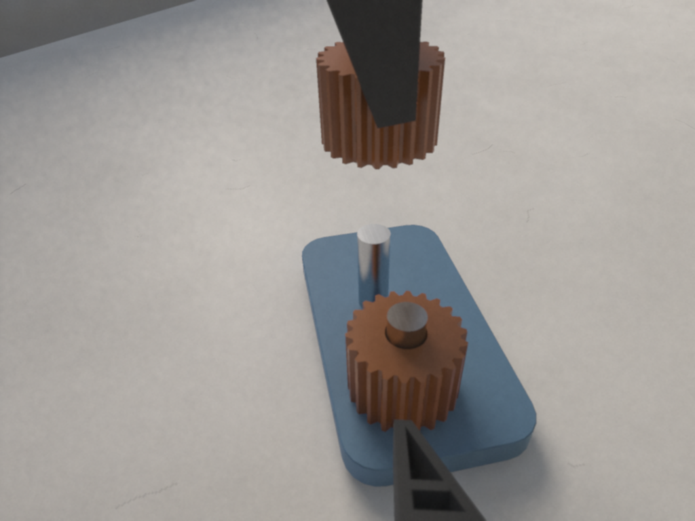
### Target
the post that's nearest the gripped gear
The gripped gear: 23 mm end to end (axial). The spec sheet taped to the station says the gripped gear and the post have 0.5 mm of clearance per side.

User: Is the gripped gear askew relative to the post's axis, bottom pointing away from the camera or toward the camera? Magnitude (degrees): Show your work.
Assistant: Bottom at (379, 140)
10 mm back along its center line: (379, 106)
If it were straight, that would be at (379, 106)
The difference has a component of 0.0 px away from the camera
At about 1.52 px/mm, that's 0.0 / 1.52 = 0.0 mm
Its top leans asin(0.0 / 10) = 0° that way
=> 0°
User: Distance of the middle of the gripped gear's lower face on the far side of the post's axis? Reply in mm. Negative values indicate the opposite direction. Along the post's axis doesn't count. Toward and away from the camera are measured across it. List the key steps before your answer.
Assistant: Bottom at (379, 140), post at (373, 233)
Gap along the axis ≈ 29.7 mm
Pushed straight on, it lands at (378, 224)
Its miss has a component of 8.7 px away from the camera
Scale that way ≈ 1.88 px/mm
Offset = 8.7 / 1.88 = 4.6 mm
=> 4.6
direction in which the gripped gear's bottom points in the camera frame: [0.03, 0.76, 0.64]
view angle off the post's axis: 53°
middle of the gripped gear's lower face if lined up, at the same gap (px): (374, 147)
